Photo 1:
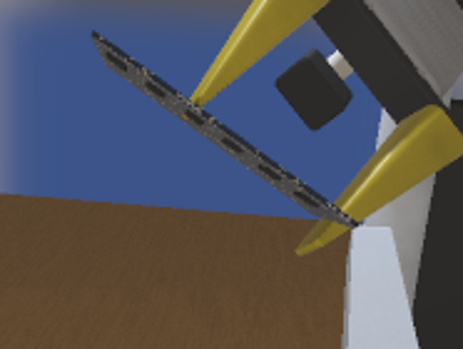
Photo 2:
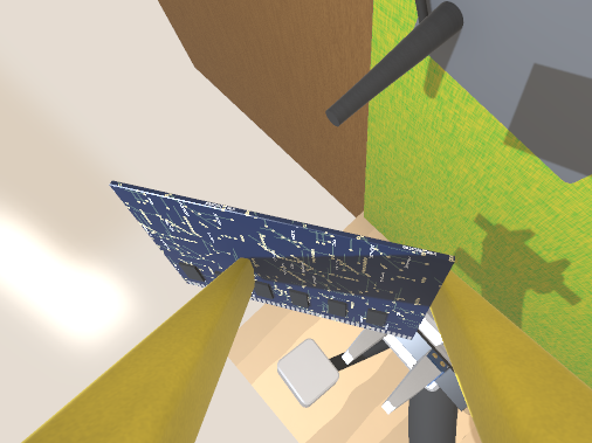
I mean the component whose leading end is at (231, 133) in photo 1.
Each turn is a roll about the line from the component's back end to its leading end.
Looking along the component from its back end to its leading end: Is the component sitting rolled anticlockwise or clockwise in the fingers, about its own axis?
Clockwise

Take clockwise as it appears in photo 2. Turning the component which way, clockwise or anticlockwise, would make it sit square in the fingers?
Anticlockwise

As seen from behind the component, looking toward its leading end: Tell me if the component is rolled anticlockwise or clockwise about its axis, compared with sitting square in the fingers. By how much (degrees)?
Clockwise, 15 degrees
